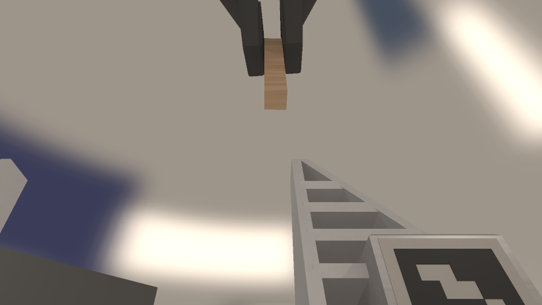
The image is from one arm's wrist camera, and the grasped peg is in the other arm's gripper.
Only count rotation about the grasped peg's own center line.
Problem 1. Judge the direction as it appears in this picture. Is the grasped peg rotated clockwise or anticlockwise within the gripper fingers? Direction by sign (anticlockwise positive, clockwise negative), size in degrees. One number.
-4

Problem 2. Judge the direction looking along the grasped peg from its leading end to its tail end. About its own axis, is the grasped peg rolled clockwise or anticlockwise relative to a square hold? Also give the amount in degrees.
4° clockwise
